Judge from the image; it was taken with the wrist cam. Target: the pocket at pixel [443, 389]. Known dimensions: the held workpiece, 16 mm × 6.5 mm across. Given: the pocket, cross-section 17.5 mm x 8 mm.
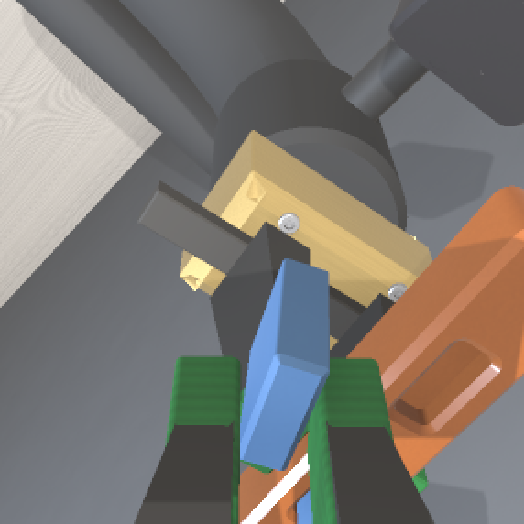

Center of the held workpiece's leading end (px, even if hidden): [288, 311]
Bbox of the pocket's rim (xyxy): [391, 342, 497, 432]
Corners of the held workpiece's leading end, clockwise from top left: [288, 260], [323, 272], [289, 358], [255, 348]
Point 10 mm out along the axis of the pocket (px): [454, 427]
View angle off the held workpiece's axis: 29°
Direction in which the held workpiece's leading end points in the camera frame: [0.07, -0.60, 0.79]
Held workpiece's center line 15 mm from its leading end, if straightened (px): [292, 374]
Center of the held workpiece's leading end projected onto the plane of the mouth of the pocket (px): [285, 268]

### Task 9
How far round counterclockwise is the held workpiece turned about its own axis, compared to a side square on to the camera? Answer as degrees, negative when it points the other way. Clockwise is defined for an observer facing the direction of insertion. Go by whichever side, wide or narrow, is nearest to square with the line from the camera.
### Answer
-15

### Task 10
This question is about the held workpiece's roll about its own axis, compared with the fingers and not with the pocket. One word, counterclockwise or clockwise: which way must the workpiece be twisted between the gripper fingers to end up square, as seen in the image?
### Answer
counterclockwise

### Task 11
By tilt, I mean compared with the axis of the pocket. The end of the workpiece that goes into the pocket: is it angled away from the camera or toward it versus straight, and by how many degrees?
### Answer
Away from the camera, 4°

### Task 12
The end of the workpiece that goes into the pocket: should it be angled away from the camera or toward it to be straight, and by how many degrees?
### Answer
Toward the camera, 4°

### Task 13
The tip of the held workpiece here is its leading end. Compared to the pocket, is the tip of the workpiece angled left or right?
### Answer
Right.

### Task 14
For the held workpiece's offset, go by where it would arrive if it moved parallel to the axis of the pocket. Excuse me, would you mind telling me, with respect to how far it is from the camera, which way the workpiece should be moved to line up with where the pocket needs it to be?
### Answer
Farther from the camera

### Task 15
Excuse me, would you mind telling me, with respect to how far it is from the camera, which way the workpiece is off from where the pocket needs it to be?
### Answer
Too near the camera

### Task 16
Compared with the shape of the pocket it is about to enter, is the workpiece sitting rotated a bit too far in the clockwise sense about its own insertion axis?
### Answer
No

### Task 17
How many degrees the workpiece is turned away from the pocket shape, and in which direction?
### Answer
17° counterclockwise
